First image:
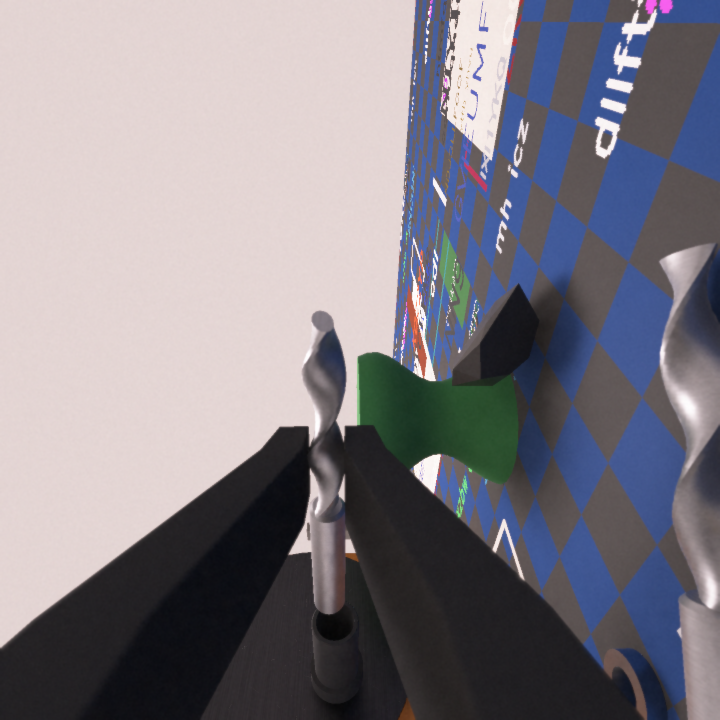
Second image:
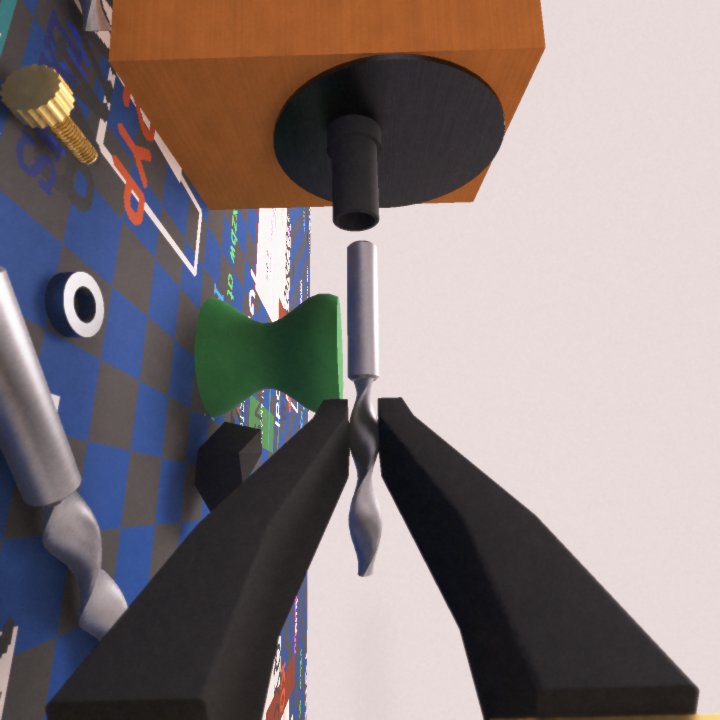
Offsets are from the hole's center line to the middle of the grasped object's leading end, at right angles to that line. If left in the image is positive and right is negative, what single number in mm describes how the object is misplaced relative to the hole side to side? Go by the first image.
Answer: +1.8 mm

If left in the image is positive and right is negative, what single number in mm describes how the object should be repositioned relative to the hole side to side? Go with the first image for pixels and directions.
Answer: -1.8 mm

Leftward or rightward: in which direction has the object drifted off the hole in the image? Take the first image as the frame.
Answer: Leftward

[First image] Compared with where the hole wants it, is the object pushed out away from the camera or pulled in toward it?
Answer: Pushed out

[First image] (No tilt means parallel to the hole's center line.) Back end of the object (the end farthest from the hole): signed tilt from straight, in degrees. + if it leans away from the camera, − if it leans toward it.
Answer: -3°
